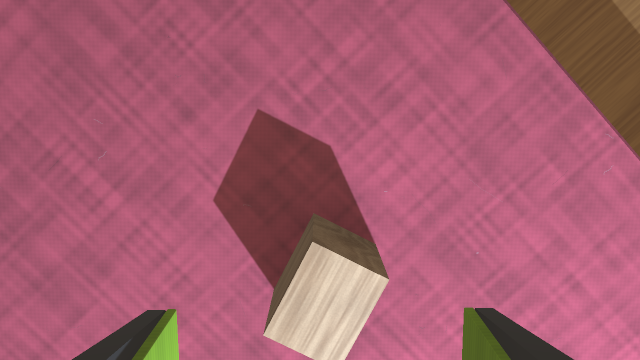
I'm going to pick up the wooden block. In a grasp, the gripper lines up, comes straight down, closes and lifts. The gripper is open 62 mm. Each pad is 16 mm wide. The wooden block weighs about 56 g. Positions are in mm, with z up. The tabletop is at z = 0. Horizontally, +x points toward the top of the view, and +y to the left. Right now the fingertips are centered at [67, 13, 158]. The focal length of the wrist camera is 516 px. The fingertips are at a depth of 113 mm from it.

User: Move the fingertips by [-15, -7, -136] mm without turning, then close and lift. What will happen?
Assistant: It's held firmly, and lifts cleanly.

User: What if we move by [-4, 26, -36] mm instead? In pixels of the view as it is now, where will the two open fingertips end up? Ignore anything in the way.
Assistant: [121, 298] and [336, 297]

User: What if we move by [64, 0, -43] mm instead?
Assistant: [209, 59] and [430, 57]

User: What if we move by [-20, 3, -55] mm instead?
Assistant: [215, 322] and [403, 320]

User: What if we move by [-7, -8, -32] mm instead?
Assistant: [237, 313] and [456, 312]

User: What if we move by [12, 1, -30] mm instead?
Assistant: [201, 248] and [428, 247]
